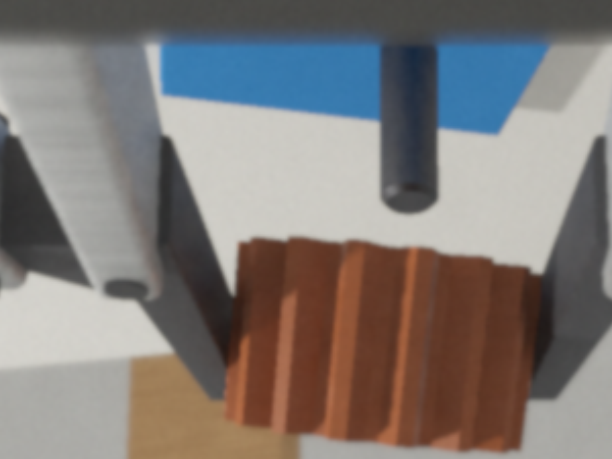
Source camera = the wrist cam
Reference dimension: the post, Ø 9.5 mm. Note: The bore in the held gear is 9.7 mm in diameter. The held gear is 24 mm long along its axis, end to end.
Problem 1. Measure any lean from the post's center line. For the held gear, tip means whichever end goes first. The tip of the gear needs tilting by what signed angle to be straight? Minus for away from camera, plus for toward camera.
-18.7°

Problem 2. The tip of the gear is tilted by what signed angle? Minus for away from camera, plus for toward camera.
+18.7°

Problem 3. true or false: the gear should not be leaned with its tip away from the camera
false

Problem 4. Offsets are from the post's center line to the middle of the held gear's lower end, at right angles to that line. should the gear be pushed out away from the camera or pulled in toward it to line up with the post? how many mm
pushed out away from the camera, 18.9 mm

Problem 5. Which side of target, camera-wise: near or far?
Near.

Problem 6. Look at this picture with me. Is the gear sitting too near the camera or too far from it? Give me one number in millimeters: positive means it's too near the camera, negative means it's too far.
+18.9 mm

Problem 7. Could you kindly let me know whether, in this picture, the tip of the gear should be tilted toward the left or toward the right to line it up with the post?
The tip should be tilted toward the left.

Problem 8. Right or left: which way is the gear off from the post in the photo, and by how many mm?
Left, 2.7 mm

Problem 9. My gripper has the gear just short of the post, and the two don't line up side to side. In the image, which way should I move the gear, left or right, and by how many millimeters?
Right, 2.7 mm
